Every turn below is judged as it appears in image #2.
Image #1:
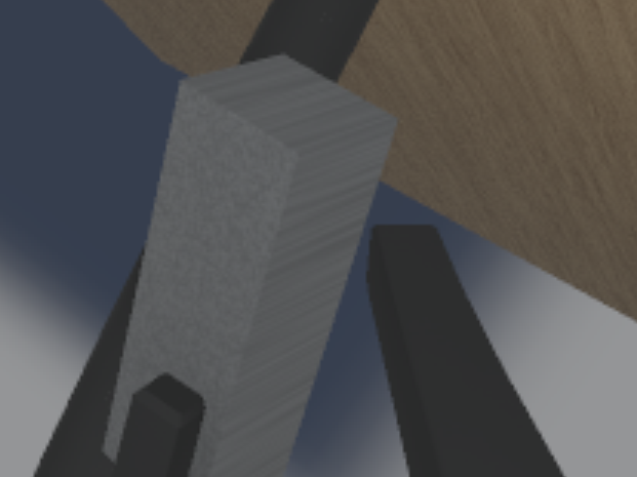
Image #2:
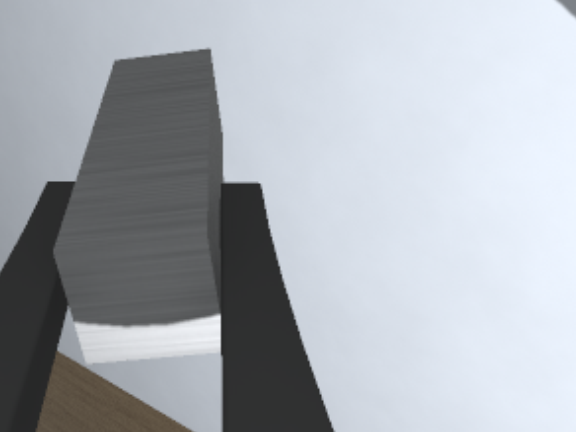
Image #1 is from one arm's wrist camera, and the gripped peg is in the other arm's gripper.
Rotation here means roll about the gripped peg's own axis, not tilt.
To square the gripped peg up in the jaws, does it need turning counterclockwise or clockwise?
clockwise
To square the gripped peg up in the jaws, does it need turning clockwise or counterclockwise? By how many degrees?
clockwise, 8 degrees
